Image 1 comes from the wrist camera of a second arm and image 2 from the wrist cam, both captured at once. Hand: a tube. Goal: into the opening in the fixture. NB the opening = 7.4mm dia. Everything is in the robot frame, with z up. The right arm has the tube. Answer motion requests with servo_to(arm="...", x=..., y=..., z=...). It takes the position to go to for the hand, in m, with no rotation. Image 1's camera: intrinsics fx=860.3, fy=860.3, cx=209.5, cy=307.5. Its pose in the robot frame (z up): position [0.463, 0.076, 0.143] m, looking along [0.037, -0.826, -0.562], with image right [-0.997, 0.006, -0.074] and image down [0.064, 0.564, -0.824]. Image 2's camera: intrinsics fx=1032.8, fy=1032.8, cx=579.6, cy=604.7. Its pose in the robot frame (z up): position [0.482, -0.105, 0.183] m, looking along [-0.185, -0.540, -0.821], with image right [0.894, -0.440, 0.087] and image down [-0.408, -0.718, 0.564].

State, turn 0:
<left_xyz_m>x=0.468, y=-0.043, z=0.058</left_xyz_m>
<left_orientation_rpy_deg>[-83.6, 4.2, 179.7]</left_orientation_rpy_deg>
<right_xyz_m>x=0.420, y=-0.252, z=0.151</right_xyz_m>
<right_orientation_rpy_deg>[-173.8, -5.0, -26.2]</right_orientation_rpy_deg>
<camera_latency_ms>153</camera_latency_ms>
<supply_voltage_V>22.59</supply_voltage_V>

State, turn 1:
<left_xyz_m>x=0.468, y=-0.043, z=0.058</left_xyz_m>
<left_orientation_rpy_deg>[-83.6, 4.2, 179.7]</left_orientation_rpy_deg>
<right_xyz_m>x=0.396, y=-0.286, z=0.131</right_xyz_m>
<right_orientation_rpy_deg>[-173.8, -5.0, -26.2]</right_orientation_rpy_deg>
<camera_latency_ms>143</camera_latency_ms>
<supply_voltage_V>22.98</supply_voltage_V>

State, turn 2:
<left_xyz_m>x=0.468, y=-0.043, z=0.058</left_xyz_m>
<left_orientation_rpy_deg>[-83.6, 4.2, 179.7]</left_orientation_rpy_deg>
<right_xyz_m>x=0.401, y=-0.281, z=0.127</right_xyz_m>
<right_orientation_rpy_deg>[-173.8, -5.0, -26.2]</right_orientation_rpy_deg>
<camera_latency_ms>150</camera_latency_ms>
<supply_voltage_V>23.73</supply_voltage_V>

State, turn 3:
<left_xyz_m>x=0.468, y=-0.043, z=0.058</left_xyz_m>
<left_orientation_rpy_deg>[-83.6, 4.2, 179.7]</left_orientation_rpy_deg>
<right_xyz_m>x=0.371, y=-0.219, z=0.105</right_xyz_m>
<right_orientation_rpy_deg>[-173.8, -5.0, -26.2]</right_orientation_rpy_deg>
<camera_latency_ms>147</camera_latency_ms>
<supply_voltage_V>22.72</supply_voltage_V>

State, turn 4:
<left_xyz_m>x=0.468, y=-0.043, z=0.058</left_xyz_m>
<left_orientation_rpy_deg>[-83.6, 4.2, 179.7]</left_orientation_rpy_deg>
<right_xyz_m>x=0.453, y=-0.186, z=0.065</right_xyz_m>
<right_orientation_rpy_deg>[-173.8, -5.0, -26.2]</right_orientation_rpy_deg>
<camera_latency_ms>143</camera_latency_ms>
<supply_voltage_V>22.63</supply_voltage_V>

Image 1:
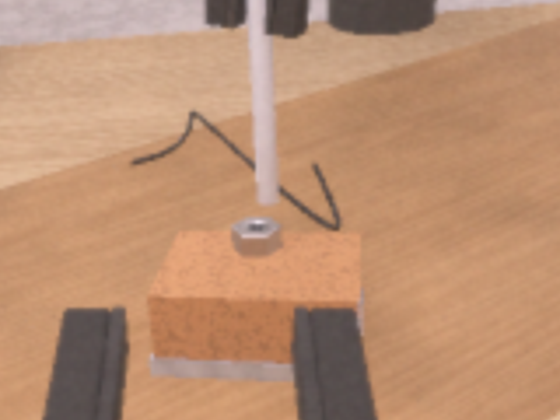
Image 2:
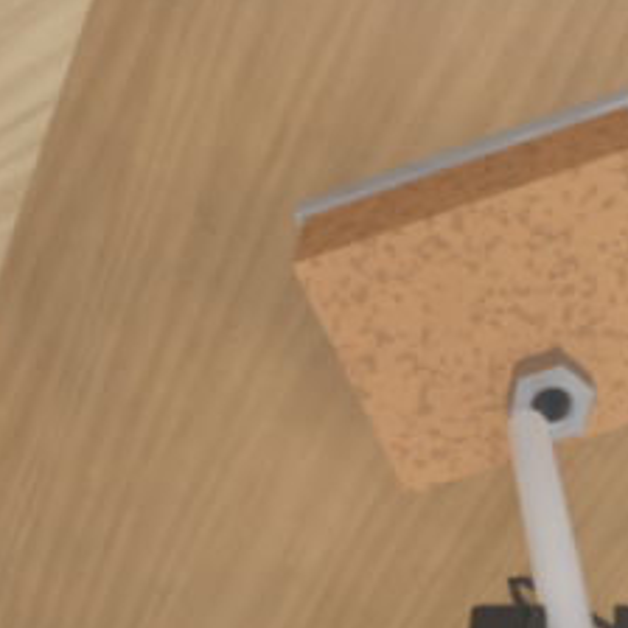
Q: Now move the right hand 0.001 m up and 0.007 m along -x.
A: servo_to(arm="right", x=0.446, y=-0.186, z=0.066)
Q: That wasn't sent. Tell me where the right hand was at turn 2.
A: x=0.401, y=-0.281, z=0.127
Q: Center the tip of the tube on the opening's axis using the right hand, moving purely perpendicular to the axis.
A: servo_to(arm="right", x=0.457, y=-0.191, z=0.065)
